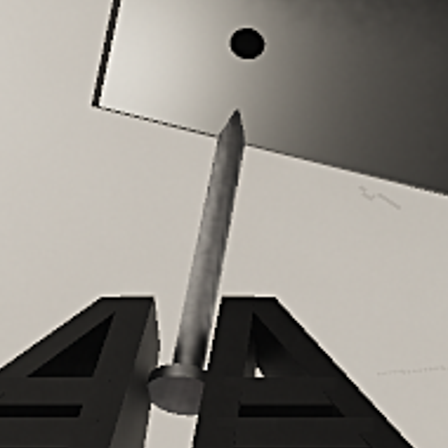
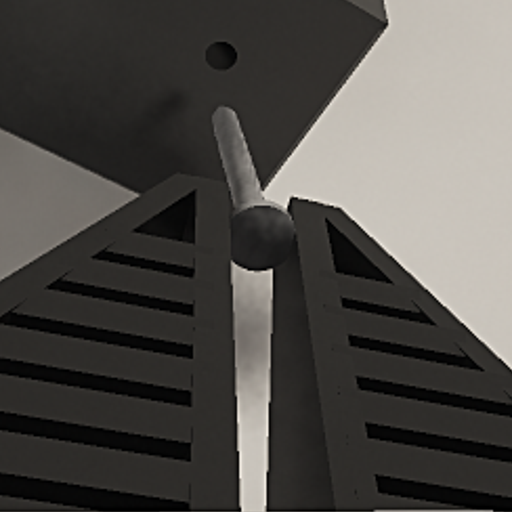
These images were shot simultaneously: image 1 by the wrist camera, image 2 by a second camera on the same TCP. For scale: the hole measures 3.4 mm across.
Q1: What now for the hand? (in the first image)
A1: Tilt the held nail's rear end 14 degrees toward the camera, pivoting on its tip. Move the held nail 1 mm toward the camera. Then slide it straight in.
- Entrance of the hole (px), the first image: [247, 43]
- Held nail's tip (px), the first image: [237, 110]
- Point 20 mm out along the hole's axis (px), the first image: [229, 153]
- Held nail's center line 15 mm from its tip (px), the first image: [212, 239]
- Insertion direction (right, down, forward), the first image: [0.00, -0.55, 0.84]
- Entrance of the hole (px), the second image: [221, 56]
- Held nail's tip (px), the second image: [220, 107]
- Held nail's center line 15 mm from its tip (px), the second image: [237, 164]
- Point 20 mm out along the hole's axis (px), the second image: [216, 161]
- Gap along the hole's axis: 12 mm
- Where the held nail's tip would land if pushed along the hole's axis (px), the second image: [223, 49]
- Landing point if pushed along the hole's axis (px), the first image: [247, 50]
